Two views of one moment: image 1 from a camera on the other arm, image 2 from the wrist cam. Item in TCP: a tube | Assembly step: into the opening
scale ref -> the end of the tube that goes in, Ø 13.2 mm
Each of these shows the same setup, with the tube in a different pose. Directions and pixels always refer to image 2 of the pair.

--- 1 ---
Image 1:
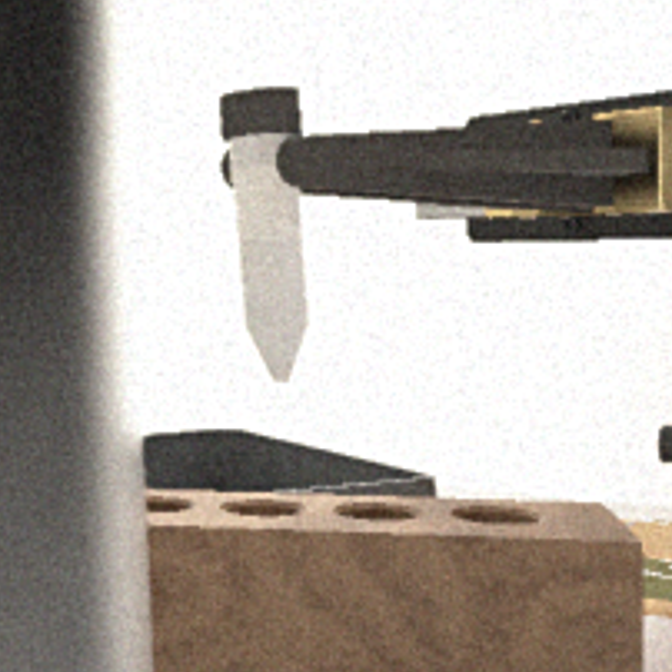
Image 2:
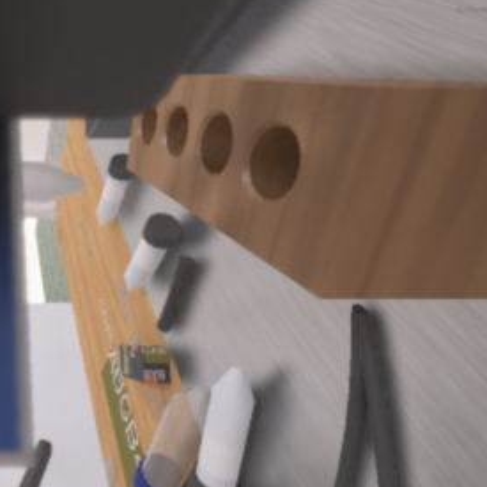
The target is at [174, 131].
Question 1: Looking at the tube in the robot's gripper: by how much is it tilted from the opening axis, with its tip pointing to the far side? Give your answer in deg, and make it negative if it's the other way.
-3

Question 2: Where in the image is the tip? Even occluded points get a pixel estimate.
[84, 185]

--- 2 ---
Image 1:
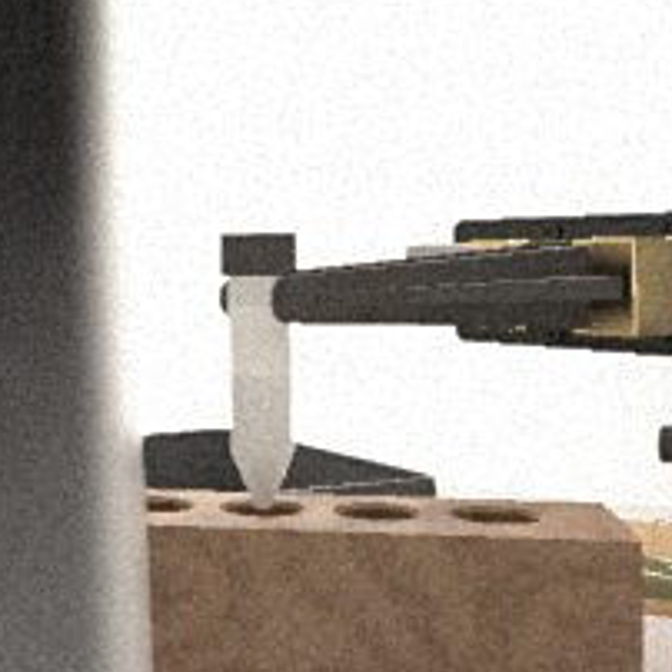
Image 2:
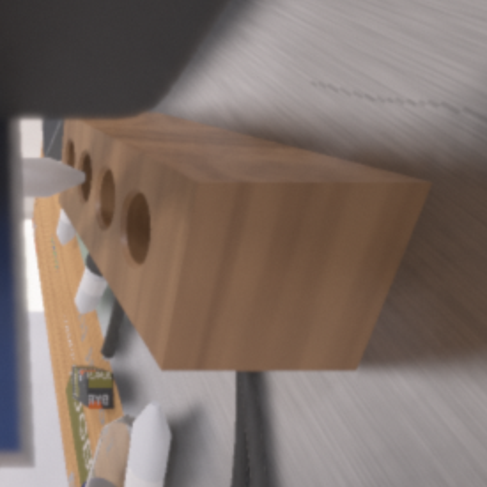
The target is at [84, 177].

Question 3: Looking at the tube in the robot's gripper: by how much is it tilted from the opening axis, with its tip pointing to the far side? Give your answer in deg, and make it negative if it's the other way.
0

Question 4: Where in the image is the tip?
[83, 177]

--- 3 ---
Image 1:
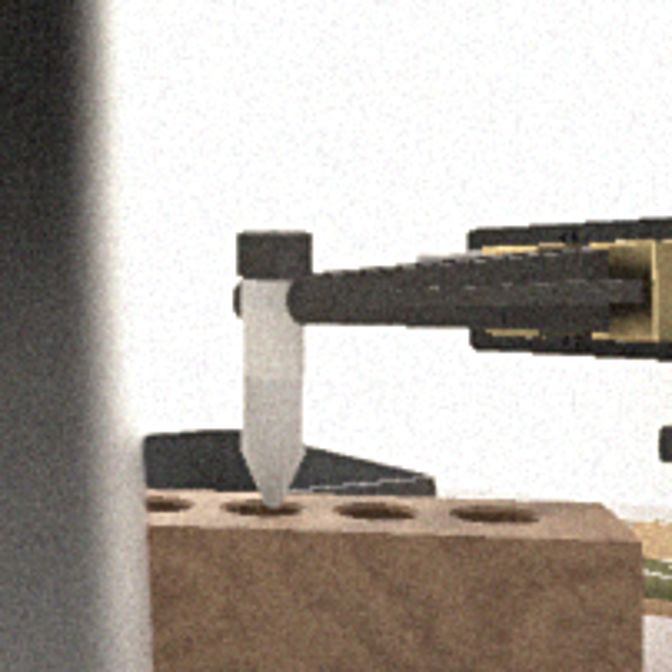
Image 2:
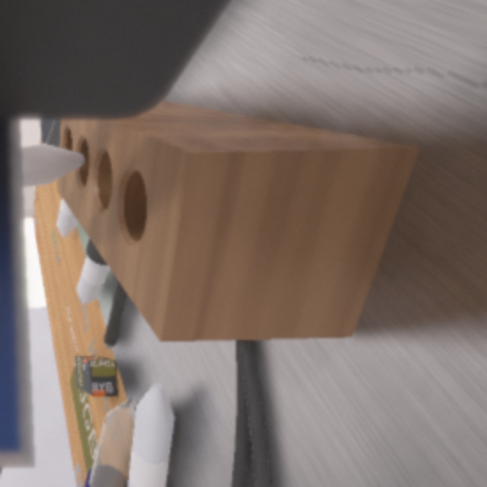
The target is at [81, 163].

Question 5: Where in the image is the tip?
[82, 159]

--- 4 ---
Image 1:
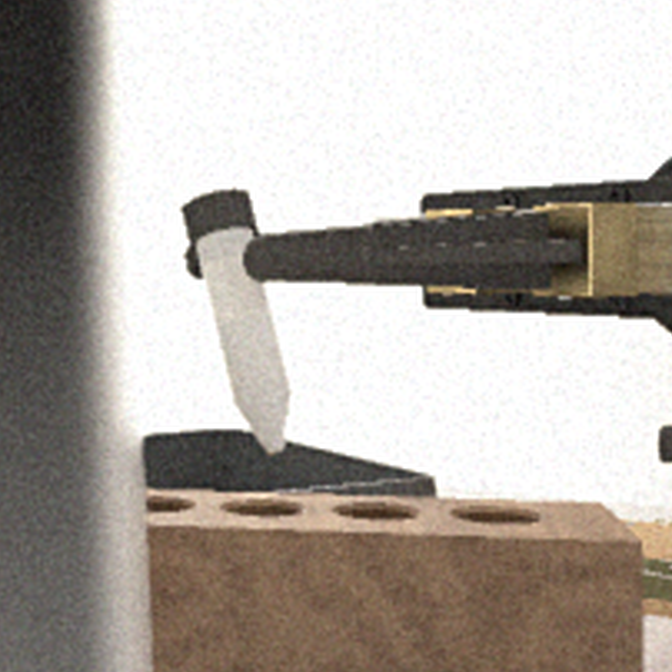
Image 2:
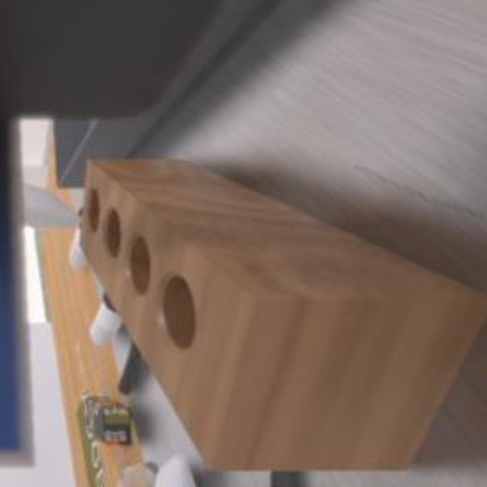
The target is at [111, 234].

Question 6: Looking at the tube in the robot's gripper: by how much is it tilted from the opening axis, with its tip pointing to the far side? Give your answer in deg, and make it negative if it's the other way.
-7

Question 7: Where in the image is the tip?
[79, 222]

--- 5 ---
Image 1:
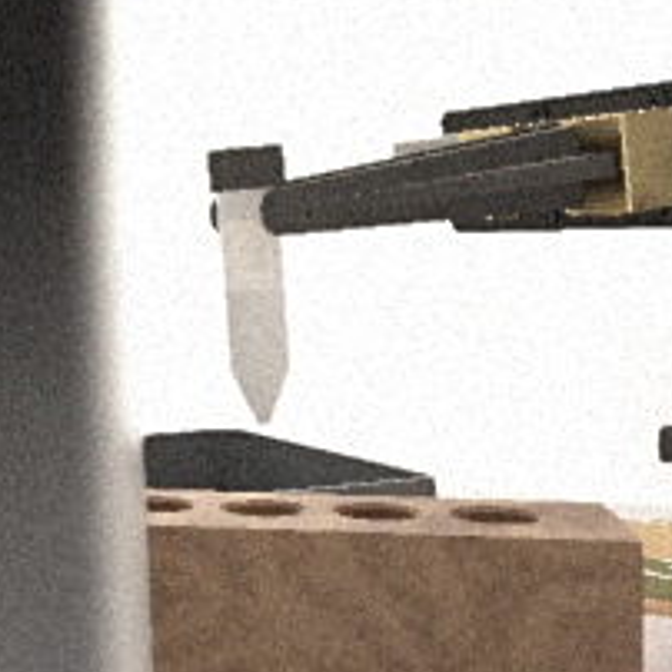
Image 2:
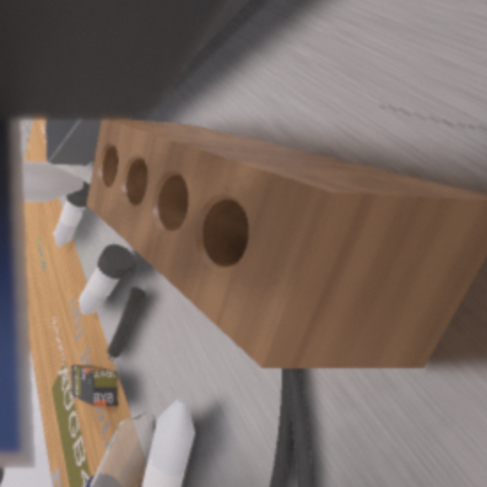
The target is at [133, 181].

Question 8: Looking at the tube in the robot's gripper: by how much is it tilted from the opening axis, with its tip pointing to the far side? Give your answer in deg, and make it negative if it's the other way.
-3

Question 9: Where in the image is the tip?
[81, 184]

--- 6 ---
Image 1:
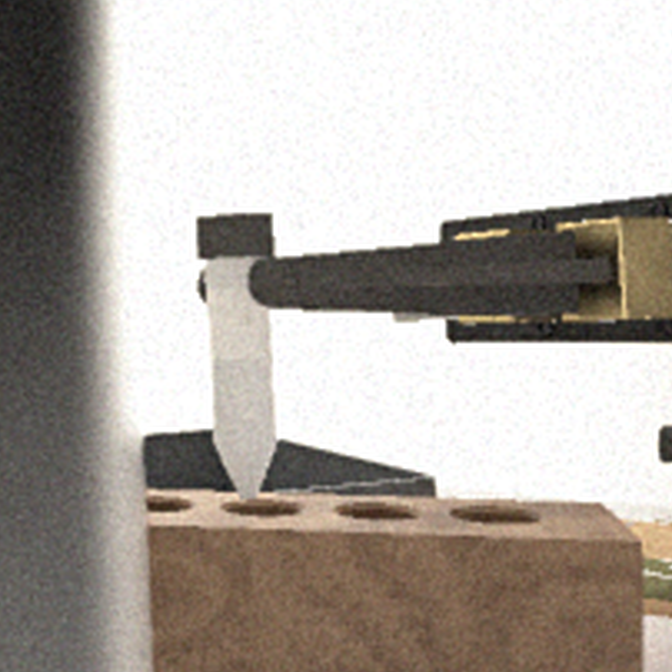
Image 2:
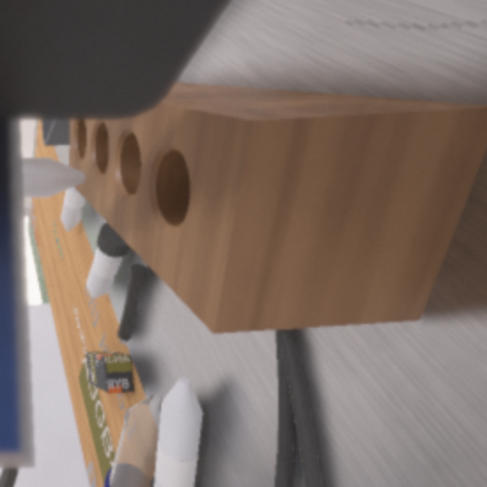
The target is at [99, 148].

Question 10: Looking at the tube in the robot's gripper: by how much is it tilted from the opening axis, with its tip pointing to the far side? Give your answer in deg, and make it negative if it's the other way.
-1

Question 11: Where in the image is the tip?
[83, 177]
